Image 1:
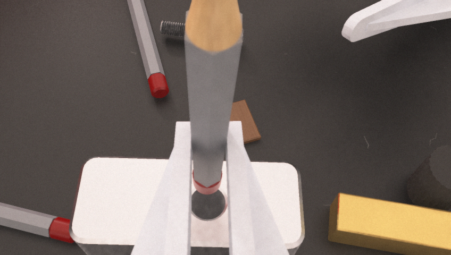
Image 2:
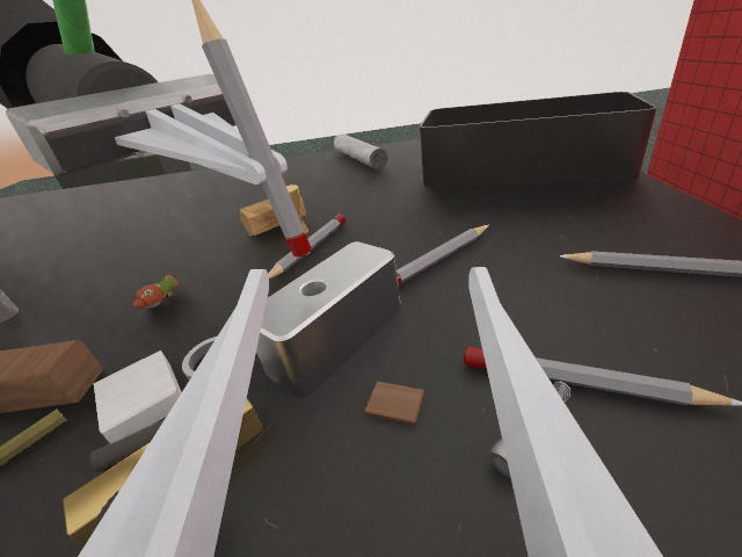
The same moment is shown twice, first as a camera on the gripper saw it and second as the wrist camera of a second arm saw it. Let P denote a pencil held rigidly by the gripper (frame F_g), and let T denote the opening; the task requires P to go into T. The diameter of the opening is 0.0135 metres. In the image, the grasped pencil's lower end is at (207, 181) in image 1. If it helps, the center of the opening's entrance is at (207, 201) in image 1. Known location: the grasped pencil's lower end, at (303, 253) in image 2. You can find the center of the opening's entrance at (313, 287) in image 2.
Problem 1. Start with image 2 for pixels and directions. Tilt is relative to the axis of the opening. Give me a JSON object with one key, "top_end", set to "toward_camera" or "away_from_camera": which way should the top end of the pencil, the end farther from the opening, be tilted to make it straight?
{"top_end": "toward_camera"}
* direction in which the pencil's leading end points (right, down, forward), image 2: [0.27, 0.85, 0.45]
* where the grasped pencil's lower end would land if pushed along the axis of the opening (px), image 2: (312, 287)
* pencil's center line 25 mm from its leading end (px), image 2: (283, 206)
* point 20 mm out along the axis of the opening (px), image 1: (207, 180)
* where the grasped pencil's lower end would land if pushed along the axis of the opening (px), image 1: (207, 202)
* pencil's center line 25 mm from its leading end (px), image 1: (208, 159)
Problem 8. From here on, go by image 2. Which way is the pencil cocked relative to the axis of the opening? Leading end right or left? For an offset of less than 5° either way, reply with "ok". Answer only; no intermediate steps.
right
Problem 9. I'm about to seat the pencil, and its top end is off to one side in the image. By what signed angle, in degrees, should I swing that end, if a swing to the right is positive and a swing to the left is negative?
6°
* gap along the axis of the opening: 20.4 mm
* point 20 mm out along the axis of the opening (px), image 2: (303, 254)
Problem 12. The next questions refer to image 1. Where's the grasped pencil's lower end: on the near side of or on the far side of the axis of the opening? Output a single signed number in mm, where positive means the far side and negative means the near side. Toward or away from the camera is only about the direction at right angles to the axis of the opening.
-0.5
